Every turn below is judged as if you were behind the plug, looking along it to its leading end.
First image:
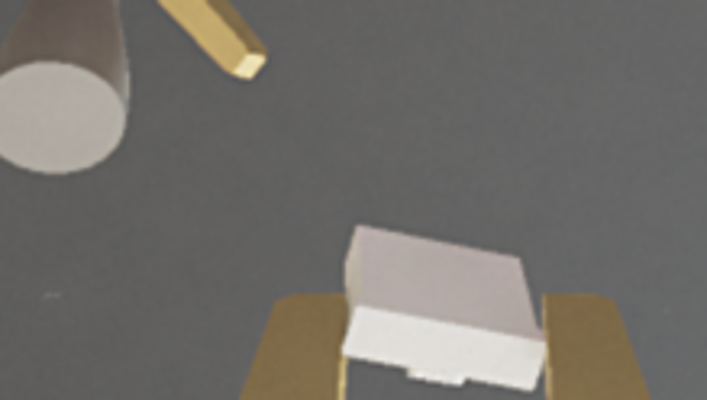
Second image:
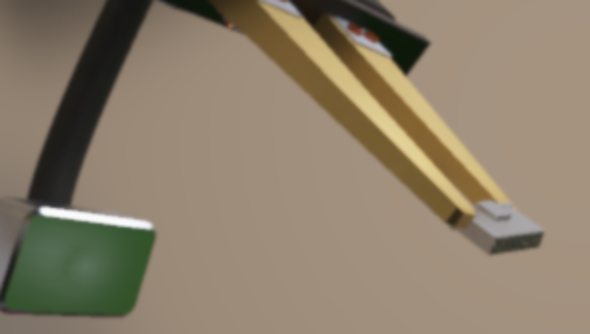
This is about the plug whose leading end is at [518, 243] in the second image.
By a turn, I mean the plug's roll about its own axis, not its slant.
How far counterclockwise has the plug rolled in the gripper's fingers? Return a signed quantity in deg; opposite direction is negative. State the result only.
-17
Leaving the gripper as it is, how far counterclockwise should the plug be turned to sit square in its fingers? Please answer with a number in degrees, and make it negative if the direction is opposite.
17
